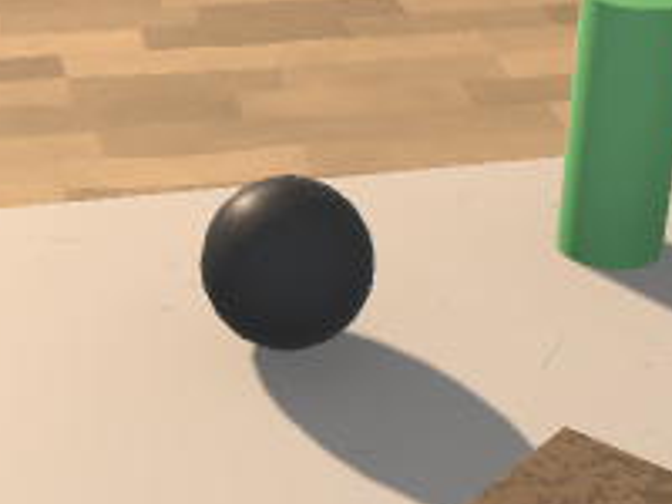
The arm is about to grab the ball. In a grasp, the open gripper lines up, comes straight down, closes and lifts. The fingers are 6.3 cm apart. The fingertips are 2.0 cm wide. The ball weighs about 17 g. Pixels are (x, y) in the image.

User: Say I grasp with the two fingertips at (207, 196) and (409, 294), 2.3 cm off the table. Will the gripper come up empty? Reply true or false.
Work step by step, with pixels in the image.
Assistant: Way in: clear.
The fingers overlap it by 1.5 cm from their tips.
Width at the pads: 3.6 cm
Once gripped, the pads press on it about 10° from head-on.
Weight: about 17 g
Center of mass: (287, 263), 0.4 cm horizontally from the middle of where it's gripped
The pads can hold that.
Answer: false
